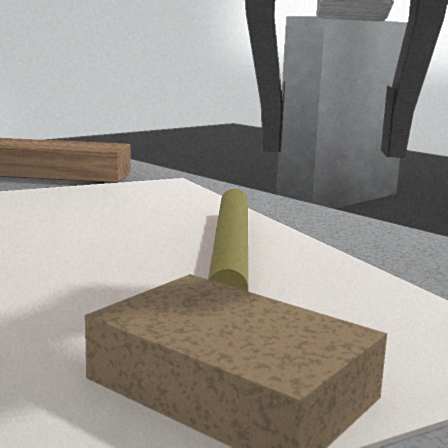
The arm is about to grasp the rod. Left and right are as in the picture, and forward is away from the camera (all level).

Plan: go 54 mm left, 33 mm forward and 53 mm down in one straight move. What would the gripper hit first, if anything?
Nothing
